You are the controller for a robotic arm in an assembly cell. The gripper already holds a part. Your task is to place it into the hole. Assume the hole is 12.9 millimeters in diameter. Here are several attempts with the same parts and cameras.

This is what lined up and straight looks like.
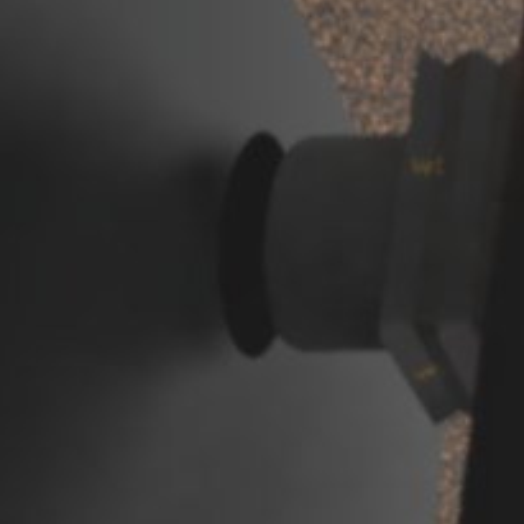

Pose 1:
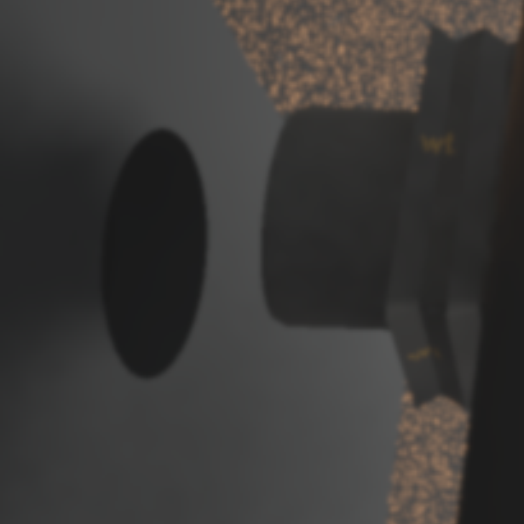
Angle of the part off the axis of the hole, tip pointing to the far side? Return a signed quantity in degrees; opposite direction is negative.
-5

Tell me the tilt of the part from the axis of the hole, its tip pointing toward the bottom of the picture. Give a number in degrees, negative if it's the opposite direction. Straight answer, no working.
-3
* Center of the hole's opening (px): x=159, y=251

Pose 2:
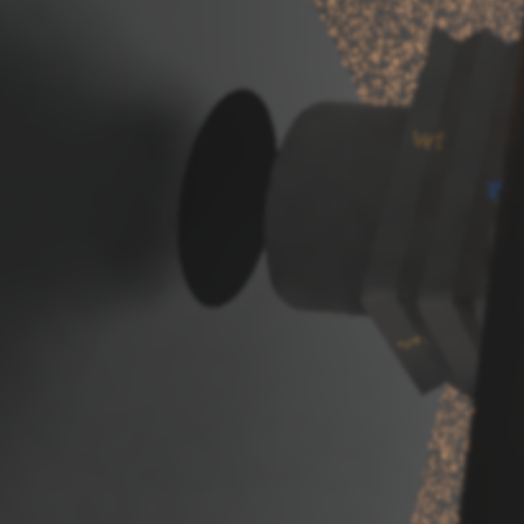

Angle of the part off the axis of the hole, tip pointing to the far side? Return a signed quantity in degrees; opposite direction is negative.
0

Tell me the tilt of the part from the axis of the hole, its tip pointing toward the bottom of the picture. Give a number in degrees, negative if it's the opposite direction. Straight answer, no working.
1
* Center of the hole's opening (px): x=232, y=197

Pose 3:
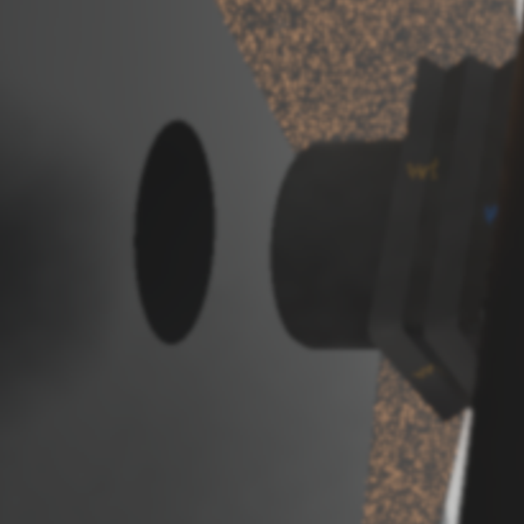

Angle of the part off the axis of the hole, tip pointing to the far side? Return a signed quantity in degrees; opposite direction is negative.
8

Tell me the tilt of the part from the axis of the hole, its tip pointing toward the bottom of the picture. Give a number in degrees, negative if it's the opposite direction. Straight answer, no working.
-1
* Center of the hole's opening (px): x=178, y=230

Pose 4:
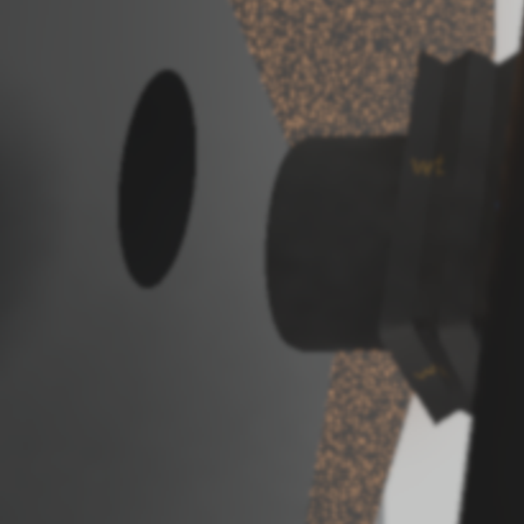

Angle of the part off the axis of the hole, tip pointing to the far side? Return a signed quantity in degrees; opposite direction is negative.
4

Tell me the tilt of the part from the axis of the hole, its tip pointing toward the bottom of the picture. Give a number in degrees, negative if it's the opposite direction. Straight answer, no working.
3
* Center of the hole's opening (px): x=160, y=177

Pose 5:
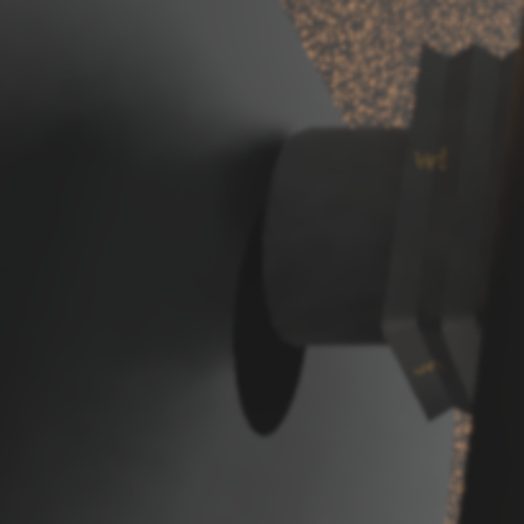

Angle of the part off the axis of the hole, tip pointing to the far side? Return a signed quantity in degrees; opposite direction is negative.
-1

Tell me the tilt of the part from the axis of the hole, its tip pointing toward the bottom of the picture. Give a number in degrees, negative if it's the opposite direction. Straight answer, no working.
0
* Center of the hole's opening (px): x=275, y=313
